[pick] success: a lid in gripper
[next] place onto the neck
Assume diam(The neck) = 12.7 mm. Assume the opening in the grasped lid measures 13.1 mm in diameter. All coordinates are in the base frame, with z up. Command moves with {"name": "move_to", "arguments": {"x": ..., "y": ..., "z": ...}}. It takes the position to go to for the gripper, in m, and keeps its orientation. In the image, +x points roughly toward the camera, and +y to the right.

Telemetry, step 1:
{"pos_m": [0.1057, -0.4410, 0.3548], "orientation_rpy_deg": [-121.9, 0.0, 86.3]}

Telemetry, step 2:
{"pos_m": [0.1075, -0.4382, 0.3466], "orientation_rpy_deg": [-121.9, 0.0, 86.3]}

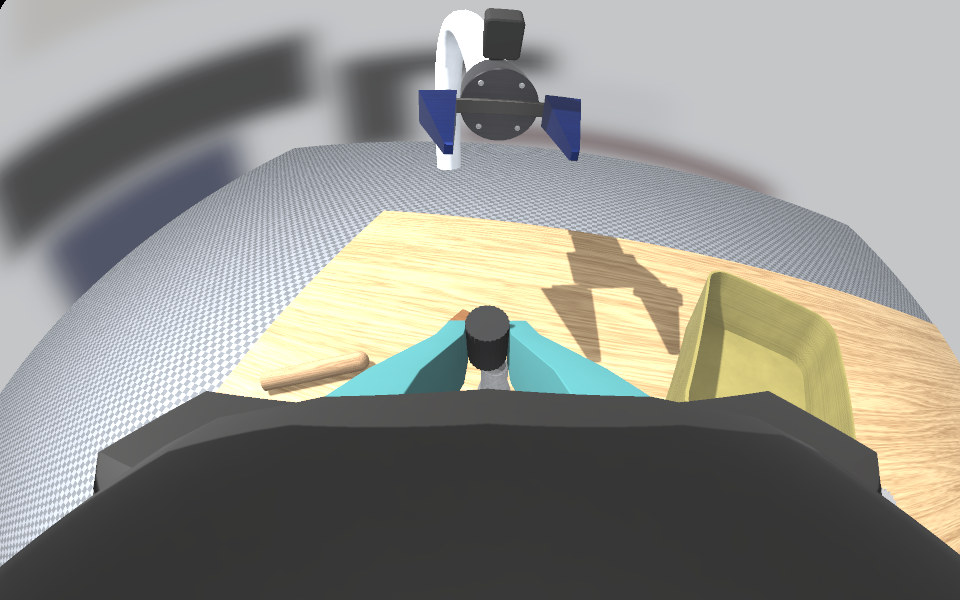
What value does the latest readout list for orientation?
[-121.9, 0.0, 86.3]
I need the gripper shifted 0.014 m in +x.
{"name": "move_to", "arguments": {"x": 0.1215, "y": -0.4382, "z": 0.3466}}
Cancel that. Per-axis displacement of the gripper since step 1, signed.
[0.0018, 0.0028, -0.0082]
